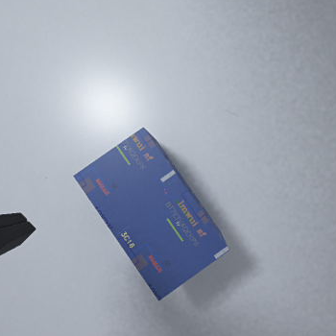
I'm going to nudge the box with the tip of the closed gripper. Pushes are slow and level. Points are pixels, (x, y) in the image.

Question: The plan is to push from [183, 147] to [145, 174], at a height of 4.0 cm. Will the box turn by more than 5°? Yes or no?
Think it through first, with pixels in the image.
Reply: In the image, it goes mostly left.
The center of mass is at [157, 207].
The push's line passes above the center of mass.
Pushing left, above the center of mass, turns it counterclockwise.
Answer: Yes
